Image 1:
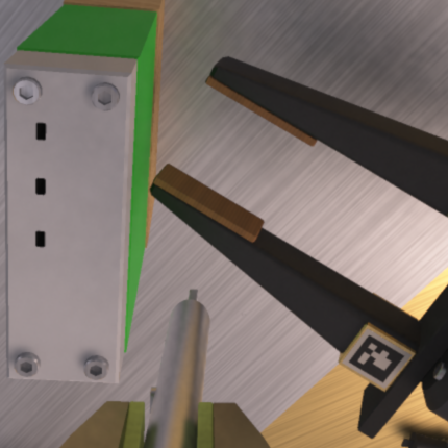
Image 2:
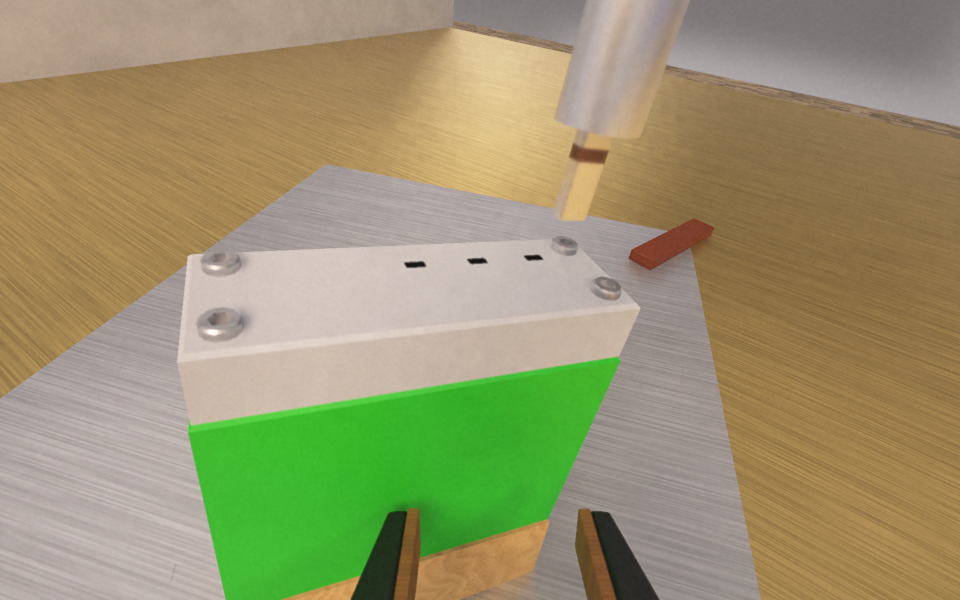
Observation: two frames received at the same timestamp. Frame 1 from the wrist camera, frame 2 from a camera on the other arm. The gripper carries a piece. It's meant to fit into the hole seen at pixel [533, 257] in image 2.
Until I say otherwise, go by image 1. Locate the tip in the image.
(193,297)
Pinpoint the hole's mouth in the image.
(40,131)
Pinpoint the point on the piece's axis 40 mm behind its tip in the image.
(174,421)
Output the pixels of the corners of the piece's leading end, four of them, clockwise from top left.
(189,288), (198,288), (197,305), (188,305)
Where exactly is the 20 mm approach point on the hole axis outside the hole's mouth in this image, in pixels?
(20,163)
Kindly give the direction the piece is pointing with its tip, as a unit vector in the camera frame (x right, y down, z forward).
[0.00, -0.26, 0.97]
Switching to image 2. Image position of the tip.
(568,217)
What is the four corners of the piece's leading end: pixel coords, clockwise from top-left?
(550,213), (577,214), (586,220), (559,220)
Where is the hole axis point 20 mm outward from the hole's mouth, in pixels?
(557,171)
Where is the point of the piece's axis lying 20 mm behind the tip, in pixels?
(631,21)
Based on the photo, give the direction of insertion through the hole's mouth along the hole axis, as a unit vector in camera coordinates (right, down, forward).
[-0.17, 0.81, 0.56]
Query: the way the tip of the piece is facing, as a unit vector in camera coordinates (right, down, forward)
[-0.20, 0.84, 0.50]
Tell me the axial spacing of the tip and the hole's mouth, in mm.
29.4 mm
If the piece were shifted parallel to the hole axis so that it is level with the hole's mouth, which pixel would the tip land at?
(512,396)
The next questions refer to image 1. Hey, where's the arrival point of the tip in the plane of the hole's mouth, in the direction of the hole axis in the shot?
(196,232)
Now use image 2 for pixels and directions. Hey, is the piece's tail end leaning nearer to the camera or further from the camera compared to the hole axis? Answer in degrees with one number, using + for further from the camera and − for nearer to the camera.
4.1
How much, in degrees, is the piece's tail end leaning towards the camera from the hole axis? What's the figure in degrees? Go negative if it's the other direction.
-4.1
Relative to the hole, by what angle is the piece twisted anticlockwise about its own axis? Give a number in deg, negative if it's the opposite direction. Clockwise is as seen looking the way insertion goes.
2.1
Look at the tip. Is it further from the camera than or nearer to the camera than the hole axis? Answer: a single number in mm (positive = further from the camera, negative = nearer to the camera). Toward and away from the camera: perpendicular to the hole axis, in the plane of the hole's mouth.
-43.2
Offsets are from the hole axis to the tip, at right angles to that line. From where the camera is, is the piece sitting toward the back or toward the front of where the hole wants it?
front
